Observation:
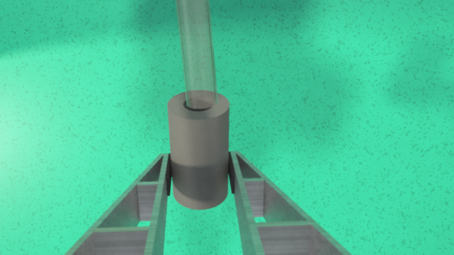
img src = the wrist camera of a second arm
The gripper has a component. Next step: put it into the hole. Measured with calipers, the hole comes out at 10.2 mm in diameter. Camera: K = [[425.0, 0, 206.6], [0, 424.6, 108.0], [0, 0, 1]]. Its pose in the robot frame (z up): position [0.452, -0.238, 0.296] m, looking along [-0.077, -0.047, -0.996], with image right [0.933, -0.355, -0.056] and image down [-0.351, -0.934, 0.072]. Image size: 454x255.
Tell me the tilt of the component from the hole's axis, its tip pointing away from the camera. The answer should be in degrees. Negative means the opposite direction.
-8.9
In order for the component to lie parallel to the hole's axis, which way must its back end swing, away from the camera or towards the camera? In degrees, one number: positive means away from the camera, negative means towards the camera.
-8.9
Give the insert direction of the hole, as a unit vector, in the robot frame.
[-0.33, -0.84, -0.42]
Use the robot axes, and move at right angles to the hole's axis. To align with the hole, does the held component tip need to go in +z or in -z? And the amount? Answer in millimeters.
-z, 28.8 mm
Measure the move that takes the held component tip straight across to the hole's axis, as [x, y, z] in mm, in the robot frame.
[1.5, 14.0, -28.8]
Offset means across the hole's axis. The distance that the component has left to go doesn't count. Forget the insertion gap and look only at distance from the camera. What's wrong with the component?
Too close to the camera.
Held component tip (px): (202, 103)
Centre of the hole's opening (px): (198, 103)
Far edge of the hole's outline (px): (198, 96)
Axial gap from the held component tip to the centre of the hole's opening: 17.6 mm
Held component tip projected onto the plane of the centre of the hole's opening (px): (203, 160)
